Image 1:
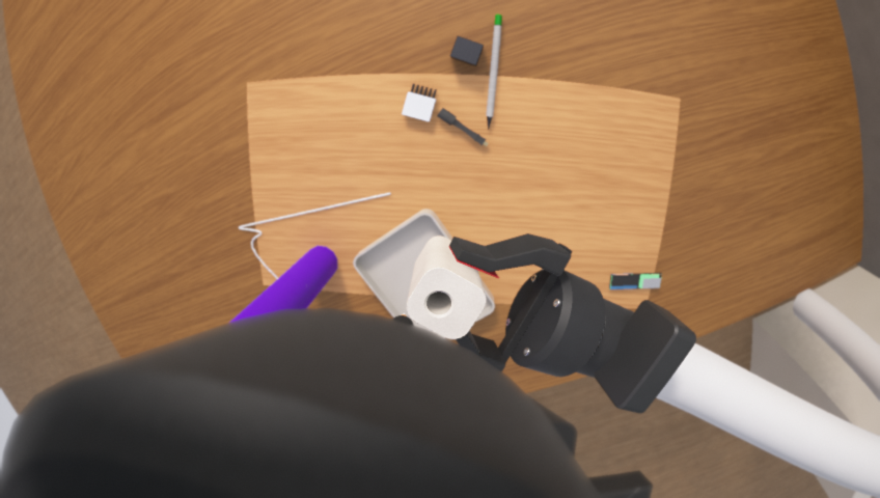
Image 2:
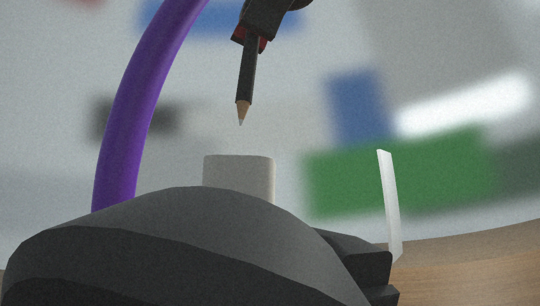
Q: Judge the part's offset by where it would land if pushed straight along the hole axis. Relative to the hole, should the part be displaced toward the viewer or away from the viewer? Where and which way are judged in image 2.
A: Toward the viewer

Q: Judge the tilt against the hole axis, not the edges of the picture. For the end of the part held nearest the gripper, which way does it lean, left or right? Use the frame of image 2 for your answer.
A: right

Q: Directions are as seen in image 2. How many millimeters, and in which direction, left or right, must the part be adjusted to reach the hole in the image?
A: 0.7 mm, right

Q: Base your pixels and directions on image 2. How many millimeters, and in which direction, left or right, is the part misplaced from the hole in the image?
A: 0.7 mm, left

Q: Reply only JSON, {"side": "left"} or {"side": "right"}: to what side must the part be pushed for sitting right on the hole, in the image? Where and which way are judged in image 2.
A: {"side": "right"}
